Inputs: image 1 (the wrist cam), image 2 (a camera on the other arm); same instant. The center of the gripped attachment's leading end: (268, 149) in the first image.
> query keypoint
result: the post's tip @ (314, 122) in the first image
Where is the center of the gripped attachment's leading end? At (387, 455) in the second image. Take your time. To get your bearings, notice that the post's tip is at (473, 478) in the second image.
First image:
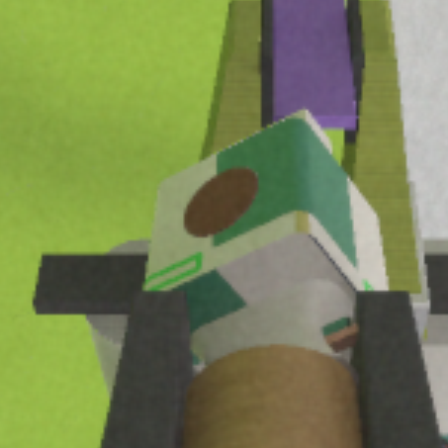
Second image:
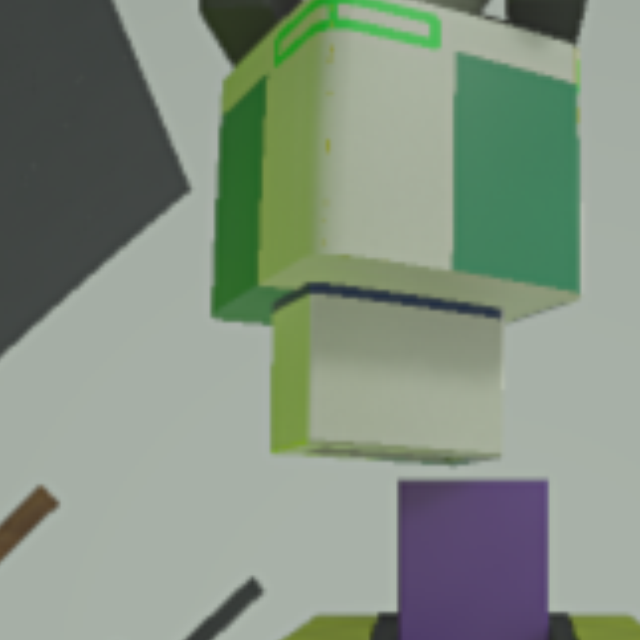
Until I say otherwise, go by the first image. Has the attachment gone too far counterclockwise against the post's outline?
Yes

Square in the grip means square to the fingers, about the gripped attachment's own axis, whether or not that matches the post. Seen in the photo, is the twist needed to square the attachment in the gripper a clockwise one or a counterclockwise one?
It's a clockwise twist.

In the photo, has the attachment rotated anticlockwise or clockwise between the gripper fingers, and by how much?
It has rotated 31.6° anticlockwise between the fingers.

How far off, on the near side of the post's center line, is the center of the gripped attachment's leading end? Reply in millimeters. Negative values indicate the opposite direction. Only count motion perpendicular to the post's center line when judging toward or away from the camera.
-4

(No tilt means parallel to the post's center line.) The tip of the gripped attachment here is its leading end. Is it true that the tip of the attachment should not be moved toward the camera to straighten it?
No

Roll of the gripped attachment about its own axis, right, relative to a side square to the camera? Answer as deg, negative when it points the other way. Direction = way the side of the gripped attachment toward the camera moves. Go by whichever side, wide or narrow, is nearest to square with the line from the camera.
-31.3

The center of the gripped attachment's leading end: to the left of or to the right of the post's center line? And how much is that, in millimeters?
left, 8 mm

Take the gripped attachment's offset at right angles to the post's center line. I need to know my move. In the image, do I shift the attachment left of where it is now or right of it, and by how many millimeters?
Right of it, 8 mm
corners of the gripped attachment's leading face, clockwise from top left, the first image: (205, 156), (305, 106), (332, 142), (233, 190)
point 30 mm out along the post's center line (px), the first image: (322, 272)
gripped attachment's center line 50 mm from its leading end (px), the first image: (271, 412)
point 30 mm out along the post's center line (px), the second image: (473, 153)
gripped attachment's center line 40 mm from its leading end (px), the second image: (395, 36)
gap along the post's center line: 2 mm
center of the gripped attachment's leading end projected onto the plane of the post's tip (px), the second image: (387, 478)
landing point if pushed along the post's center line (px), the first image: (268, 141)
